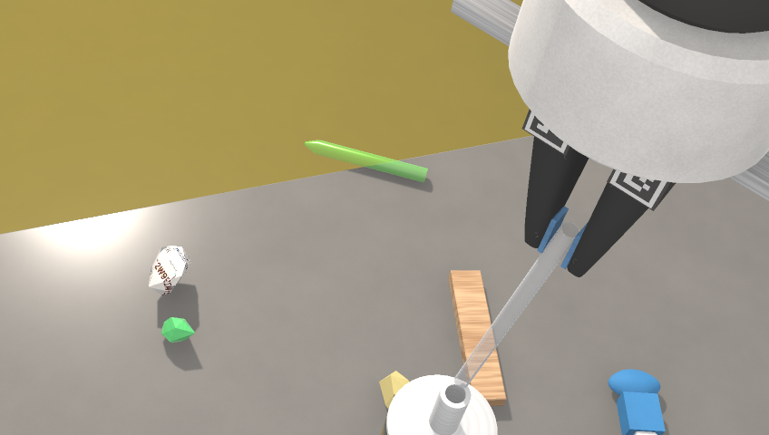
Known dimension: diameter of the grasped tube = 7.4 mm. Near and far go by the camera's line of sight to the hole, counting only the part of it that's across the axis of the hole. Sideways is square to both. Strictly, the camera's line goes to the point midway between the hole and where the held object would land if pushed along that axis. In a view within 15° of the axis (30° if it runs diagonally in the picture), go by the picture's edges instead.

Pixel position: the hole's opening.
(455, 393)

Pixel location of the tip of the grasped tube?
(461, 381)

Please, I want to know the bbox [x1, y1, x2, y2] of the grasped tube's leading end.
[454, 374, 468, 388]

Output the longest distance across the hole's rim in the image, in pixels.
21 px

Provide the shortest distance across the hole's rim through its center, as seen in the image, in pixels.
18 px

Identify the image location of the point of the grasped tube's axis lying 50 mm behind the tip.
(494, 334)

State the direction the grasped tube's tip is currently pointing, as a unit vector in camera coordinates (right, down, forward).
[-0.22, 0.55, 0.80]

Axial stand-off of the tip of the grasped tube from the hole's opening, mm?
2.7 mm

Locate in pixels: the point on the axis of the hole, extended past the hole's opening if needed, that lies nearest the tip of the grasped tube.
(456, 391)

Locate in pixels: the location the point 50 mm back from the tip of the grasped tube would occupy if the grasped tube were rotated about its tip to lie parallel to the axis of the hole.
(484, 327)

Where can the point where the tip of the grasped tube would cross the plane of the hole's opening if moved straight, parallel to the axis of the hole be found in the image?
(460, 383)

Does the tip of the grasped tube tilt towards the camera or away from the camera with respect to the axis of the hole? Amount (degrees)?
Away, 1.1 degrees

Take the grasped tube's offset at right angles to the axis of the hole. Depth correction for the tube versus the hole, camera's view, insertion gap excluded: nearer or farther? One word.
nearer

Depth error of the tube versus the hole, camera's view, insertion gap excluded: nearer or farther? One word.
farther

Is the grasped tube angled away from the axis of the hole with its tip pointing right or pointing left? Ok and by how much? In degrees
Left, 6.4 degrees

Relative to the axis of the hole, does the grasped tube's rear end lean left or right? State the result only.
Right

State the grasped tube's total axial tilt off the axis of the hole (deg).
6.5 degrees
